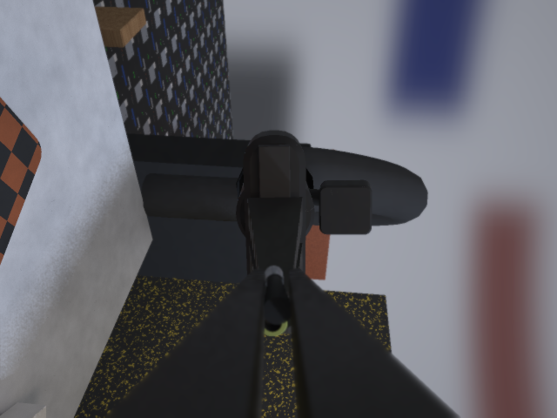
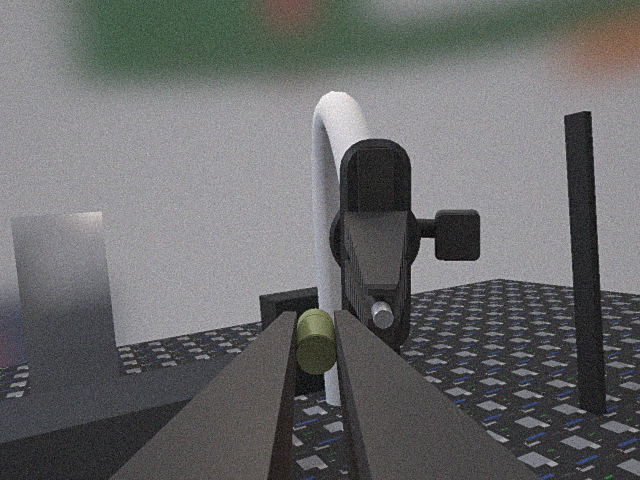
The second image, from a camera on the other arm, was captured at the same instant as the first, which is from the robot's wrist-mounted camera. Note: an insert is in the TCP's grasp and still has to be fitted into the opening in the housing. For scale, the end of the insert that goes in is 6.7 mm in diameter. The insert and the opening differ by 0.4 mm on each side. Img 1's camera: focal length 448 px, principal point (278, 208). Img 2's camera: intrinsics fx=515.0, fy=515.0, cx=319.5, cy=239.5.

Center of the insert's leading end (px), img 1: (273, 273)
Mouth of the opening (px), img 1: (272, 323)
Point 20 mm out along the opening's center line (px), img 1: (272, 352)
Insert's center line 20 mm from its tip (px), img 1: (276, 295)
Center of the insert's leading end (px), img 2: (383, 319)
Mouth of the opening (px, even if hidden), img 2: (315, 325)
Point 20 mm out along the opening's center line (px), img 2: (315, 308)
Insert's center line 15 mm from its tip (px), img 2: (379, 304)
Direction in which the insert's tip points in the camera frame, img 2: [-0.02, 0.20, -0.98]
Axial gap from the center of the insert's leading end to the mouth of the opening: 2.4 mm
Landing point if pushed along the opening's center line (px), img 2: (384, 321)
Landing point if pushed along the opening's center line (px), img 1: (273, 271)

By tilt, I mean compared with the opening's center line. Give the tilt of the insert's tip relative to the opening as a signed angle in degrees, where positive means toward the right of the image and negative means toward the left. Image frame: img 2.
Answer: -2.5°

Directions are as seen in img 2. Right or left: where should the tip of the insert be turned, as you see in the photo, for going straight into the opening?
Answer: right

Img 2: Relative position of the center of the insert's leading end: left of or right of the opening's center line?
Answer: Right

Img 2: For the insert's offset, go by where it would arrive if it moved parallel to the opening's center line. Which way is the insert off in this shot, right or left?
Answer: It's off to the right.

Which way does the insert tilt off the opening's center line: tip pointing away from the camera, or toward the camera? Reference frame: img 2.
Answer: Away

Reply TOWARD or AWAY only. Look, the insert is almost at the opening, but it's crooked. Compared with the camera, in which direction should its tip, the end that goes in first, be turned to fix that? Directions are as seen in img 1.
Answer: TOWARD

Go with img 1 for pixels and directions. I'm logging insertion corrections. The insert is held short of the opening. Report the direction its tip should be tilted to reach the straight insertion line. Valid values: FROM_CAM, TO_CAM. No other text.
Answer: TO_CAM

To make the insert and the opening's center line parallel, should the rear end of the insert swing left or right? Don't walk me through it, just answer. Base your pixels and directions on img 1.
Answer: Left
